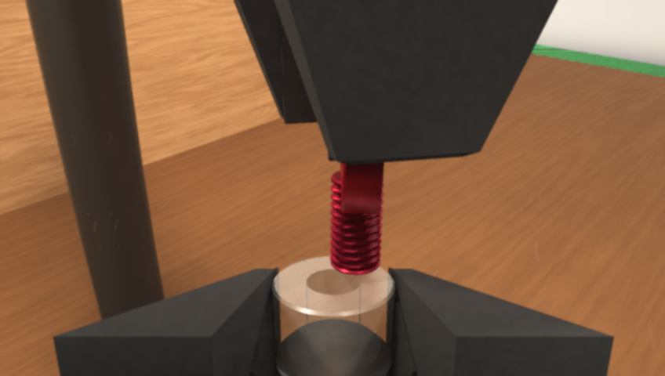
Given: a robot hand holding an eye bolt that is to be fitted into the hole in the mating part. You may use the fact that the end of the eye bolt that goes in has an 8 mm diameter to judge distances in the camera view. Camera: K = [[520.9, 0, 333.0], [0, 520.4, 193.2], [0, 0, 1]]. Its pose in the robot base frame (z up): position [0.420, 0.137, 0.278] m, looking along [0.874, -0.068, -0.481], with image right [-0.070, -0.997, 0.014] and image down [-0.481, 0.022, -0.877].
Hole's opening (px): (333, 281)
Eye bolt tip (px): (355, 263)
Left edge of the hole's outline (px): (306, 281)
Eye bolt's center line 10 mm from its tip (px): (356, 203)
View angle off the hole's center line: 62 degrees
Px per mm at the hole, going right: 6.6
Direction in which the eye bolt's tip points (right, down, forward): [-0.01, 0.94, 0.34]
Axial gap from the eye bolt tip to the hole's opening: 1.7 mm
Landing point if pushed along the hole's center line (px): (355, 273)
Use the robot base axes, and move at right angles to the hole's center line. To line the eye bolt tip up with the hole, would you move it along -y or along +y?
+y
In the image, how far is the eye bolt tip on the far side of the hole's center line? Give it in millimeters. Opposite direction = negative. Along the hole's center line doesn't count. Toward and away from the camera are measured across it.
2.6
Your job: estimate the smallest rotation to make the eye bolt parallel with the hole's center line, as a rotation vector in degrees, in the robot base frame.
[0, 2, 0]
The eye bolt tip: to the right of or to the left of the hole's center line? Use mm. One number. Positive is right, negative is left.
3.3
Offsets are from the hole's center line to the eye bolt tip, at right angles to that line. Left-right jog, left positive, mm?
3.3 mm
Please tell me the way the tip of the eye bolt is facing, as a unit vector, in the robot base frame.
[-0.15, 0.01, -0.99]
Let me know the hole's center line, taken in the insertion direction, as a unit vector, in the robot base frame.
[-0.18, 0.00, -0.98]
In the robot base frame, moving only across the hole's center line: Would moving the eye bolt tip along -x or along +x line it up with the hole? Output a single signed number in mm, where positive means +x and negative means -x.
-2.2
